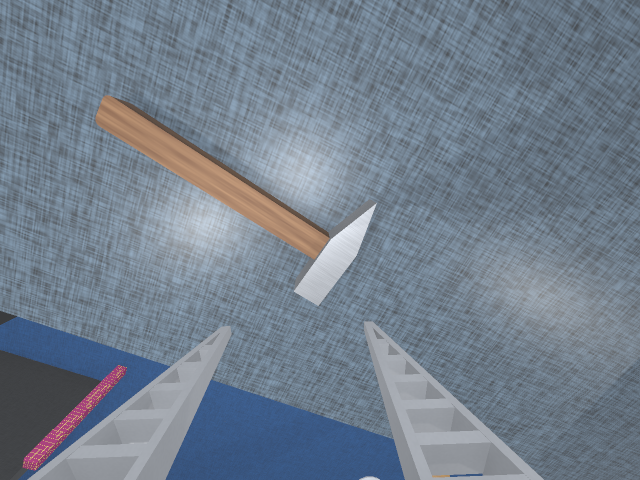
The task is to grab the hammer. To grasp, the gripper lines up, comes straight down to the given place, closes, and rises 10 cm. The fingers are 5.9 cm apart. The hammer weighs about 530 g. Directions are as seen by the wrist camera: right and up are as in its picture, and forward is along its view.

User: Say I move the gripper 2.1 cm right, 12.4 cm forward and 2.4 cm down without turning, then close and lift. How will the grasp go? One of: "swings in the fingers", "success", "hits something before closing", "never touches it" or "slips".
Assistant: never touches it

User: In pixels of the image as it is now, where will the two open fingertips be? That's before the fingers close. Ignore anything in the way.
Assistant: (301, 306) and (362, 304)

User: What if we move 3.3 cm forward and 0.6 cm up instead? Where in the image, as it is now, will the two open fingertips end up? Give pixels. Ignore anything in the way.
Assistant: (251, 298) and (352, 294)

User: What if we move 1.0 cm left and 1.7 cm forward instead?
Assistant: (224, 317) and (338, 313)

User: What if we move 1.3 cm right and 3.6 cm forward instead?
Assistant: (275, 307) and (374, 303)

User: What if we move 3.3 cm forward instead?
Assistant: (252, 308) and (353, 305)
